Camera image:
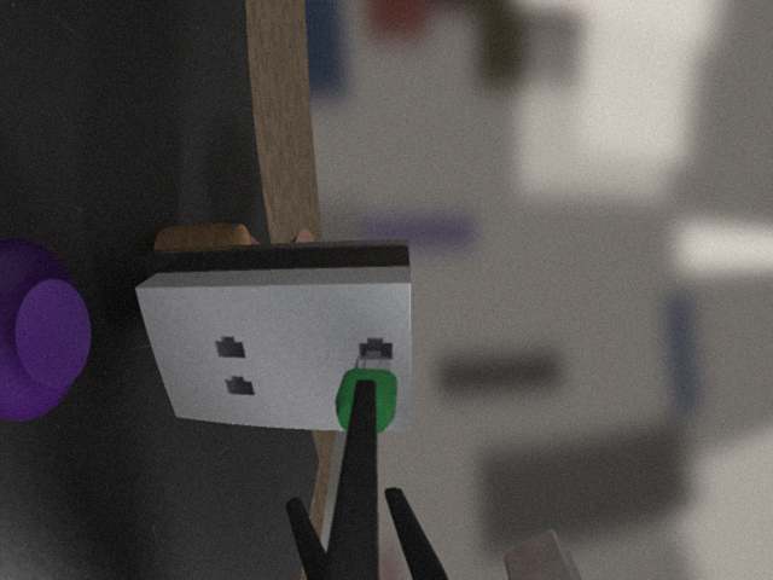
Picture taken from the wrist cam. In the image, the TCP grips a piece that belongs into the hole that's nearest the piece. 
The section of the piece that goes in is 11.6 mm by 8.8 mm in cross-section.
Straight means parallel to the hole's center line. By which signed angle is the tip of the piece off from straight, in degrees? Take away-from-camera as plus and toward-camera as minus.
+6°
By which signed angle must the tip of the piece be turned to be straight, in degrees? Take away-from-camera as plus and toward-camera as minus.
-6°
